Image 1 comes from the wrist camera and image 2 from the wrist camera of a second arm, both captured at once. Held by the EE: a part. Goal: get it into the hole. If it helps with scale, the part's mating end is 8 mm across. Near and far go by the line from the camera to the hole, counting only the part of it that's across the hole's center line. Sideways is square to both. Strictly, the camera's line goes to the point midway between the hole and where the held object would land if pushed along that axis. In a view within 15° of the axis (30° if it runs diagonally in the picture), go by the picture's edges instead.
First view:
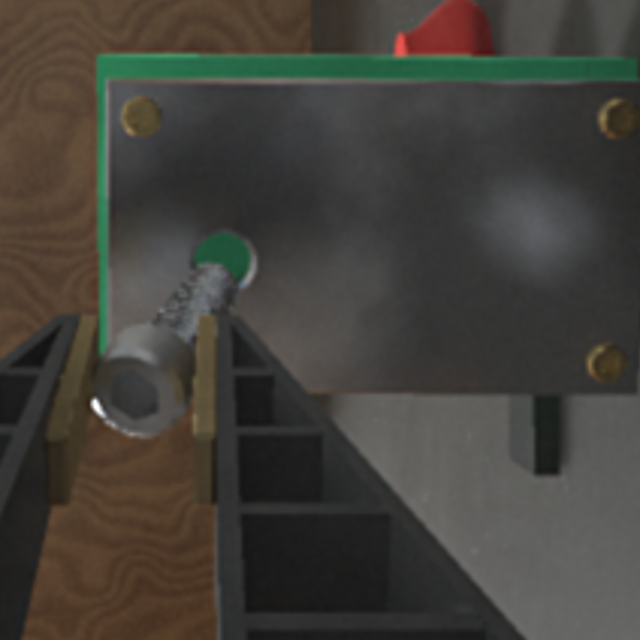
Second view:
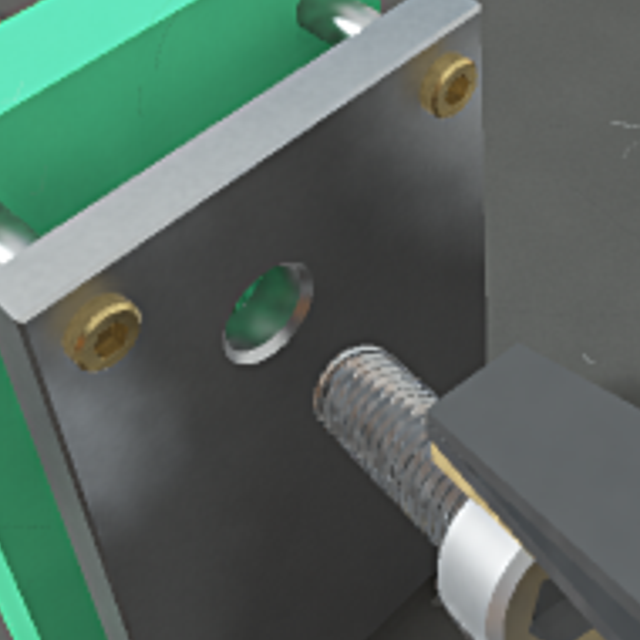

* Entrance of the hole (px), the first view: (222, 262)
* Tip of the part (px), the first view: (214, 287)
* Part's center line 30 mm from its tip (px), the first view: (136, 392)
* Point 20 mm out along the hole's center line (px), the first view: (224, 291)
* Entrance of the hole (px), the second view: (269, 313)
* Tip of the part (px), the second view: (355, 387)
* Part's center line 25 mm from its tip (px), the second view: (523, 552)
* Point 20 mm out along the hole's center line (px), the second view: (435, 443)
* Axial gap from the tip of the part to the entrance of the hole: 12.1 mm
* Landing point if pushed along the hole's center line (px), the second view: (257, 311)
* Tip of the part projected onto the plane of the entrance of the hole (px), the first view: (214, 269)
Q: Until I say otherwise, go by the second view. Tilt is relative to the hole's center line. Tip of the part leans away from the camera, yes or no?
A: Yes
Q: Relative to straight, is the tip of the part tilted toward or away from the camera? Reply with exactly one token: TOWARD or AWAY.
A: AWAY
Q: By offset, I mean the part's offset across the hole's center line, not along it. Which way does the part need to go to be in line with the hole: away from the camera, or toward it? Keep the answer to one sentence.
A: It needs to go away from the camera.
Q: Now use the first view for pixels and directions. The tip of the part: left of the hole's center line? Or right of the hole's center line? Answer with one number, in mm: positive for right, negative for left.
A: -1.3
